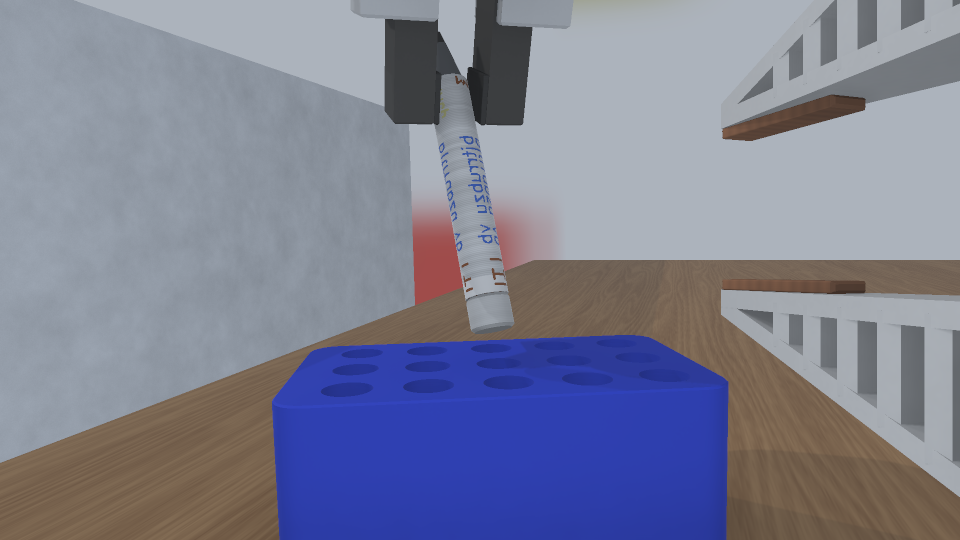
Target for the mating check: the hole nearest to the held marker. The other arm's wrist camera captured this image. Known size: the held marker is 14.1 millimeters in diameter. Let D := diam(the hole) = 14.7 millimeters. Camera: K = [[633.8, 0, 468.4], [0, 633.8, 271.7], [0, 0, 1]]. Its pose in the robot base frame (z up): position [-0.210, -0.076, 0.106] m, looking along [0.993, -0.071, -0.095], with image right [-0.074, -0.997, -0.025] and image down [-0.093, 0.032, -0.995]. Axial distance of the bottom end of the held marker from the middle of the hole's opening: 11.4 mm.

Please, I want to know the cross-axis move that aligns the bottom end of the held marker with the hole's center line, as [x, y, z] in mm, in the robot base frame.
[1.5, -1.8, 0.0]
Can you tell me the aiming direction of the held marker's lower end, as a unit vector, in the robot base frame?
[-0.33, -0.13, -0.94]
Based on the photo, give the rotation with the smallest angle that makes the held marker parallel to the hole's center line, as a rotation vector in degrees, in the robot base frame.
[7, -19, 0]
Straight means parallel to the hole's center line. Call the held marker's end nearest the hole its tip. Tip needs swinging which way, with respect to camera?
Away from the camera.
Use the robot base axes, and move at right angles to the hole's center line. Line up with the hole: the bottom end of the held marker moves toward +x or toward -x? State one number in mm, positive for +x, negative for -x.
+2
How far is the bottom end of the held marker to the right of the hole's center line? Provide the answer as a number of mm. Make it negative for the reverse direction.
-2
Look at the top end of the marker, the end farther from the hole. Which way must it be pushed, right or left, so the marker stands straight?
Right
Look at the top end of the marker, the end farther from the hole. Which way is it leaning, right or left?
Left
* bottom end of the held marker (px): (493, 329)
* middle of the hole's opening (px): (499, 363)
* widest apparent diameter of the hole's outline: 45 px
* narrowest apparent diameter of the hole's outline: 11 px
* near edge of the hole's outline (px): (499, 368)
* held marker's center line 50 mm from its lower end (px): (466, 185)
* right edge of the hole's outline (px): (521, 363)
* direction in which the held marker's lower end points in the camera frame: [0.17, 0.96, -0.23]
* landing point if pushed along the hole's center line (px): (494, 364)
